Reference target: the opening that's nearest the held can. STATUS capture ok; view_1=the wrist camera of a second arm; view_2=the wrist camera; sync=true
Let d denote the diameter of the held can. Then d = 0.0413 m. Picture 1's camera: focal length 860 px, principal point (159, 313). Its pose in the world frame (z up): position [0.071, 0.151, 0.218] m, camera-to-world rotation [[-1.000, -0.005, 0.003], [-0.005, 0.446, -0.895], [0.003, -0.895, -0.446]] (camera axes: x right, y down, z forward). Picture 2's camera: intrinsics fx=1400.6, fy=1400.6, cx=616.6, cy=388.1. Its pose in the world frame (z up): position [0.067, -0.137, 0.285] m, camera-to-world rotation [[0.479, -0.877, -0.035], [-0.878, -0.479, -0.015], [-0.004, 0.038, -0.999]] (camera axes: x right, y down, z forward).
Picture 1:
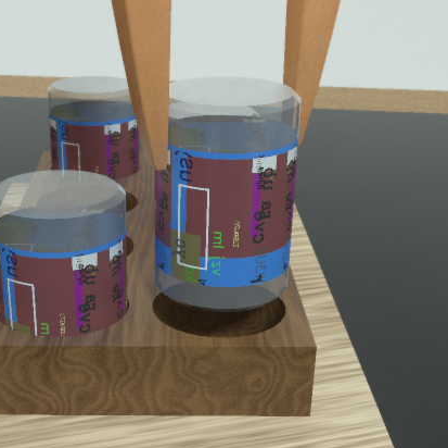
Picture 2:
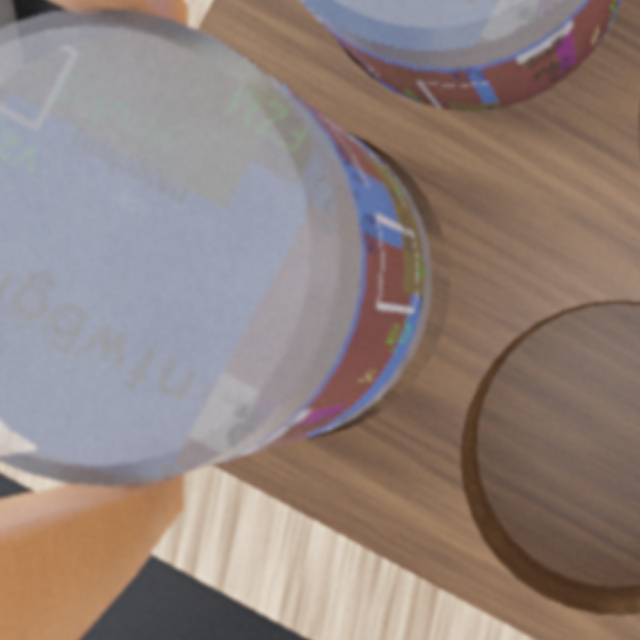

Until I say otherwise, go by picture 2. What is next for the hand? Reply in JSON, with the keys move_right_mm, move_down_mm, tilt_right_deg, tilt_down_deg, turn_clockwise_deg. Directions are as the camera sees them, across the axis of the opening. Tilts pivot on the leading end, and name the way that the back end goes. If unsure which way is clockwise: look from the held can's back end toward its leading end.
{"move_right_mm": 0.5, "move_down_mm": -0.1, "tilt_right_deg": 0, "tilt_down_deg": 0, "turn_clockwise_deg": 0}

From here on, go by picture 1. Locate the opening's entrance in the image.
(218, 306)

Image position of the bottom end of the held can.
(220, 285)

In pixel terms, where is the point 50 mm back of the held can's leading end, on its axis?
(226, 127)

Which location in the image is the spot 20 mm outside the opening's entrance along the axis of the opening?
(221, 247)

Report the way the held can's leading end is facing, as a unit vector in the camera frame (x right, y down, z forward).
[0.00, 0.89, 0.45]

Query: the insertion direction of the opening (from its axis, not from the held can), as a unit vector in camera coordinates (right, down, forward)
[0.00, 0.90, 0.45]

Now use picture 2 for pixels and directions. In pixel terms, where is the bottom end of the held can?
(273, 278)

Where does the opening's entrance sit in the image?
(291, 280)

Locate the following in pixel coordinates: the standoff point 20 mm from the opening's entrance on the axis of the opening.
(251, 273)

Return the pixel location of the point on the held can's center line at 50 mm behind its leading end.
(135, 254)

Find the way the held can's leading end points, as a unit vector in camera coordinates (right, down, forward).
[0.01, -0.03, 1.00]

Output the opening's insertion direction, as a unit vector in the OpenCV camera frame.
[0.00, -0.04, 1.00]

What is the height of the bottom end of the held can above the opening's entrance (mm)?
8 mm

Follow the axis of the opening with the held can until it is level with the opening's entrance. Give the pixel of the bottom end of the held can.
(287, 281)

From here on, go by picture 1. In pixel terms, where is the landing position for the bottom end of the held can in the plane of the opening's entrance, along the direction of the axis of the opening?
(219, 306)
